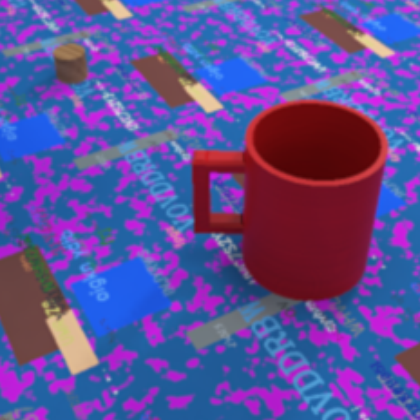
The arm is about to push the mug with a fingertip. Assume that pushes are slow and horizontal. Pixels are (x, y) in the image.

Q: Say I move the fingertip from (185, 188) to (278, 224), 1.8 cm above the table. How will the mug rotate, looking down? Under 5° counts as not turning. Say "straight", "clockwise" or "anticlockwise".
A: straight
